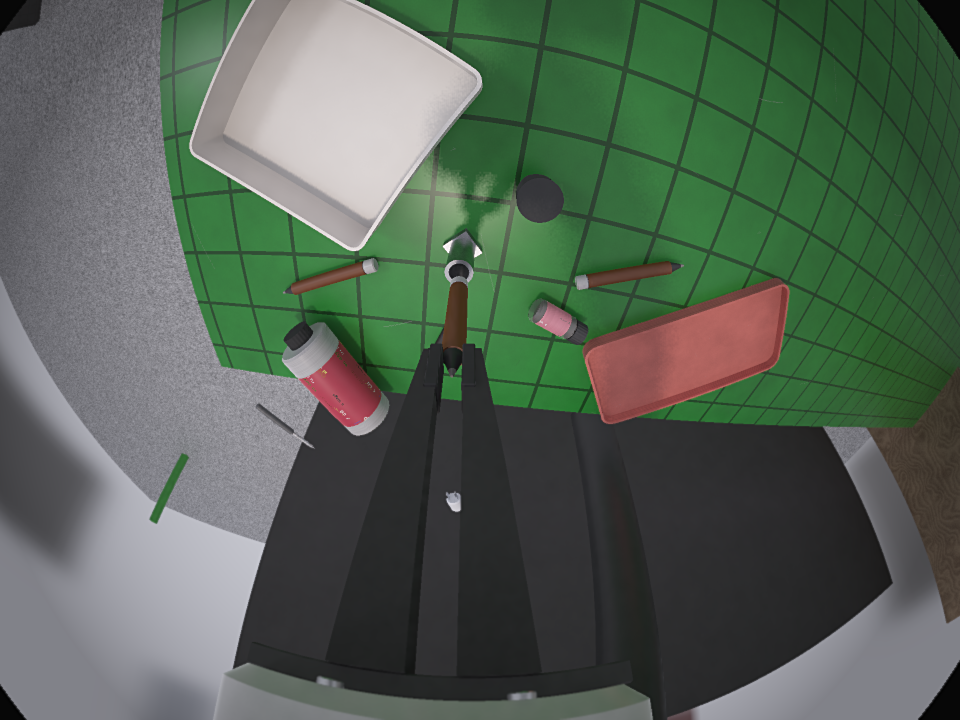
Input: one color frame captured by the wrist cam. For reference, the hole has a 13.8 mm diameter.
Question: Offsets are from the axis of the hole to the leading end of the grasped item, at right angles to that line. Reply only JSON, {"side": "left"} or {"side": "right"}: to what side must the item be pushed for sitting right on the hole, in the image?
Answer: {"side": "left"}
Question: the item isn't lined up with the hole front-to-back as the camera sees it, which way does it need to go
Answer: forward, toward the camera
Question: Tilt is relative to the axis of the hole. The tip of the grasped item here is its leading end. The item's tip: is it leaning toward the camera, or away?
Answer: away
